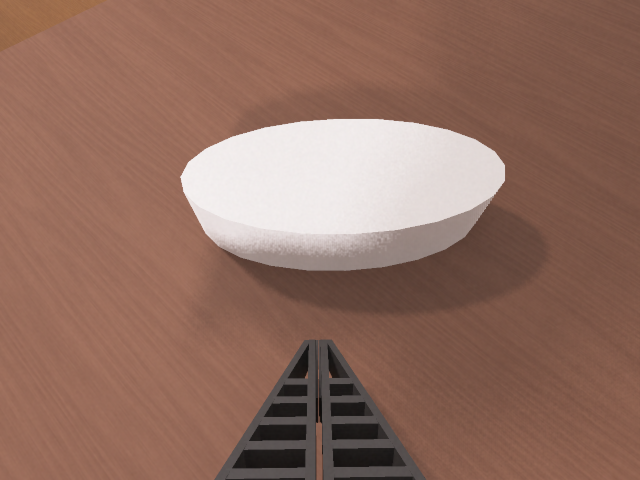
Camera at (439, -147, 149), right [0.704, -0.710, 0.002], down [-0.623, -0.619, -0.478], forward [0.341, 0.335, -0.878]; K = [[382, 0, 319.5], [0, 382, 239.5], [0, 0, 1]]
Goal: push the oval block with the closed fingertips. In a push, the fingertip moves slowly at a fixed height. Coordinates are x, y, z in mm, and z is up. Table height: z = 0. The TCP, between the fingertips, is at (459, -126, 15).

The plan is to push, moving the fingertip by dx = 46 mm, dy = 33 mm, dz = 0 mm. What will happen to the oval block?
It slides along with almost no turn.
